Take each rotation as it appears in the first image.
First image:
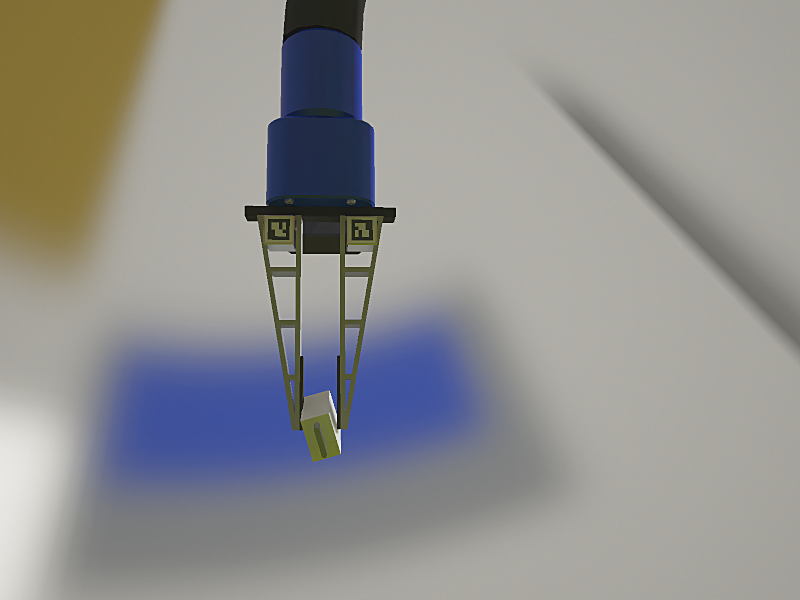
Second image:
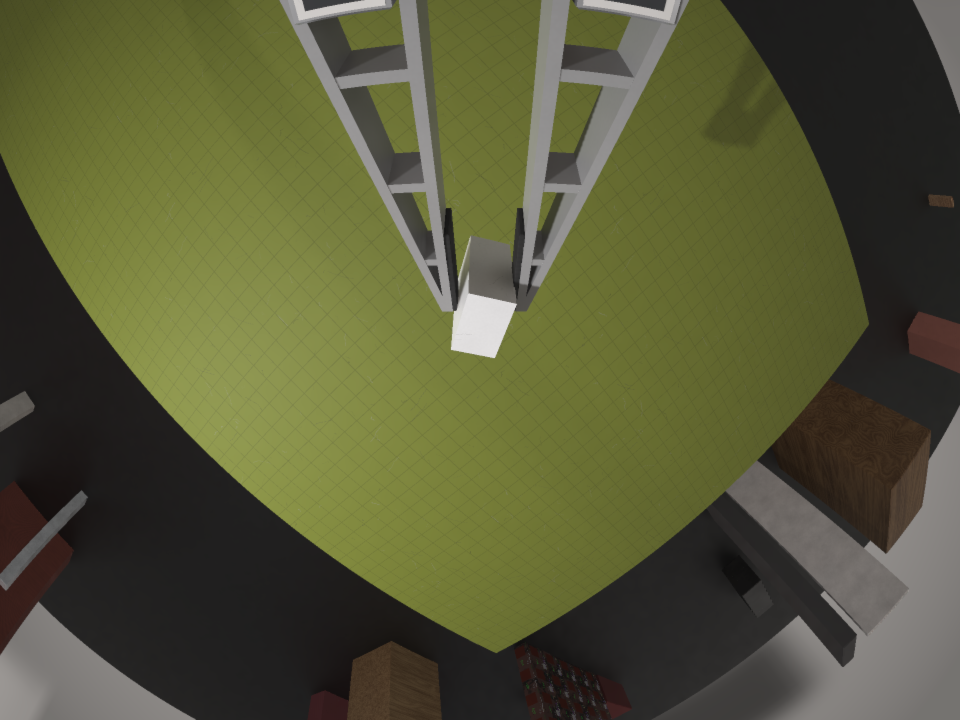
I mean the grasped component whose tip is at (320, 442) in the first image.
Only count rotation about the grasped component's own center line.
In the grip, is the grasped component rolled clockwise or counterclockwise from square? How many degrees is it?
Counterclockwise, 15 degrees
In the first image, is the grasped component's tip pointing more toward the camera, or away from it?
Toward
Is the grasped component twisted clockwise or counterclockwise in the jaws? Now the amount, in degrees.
Counterclockwise, 15 degrees
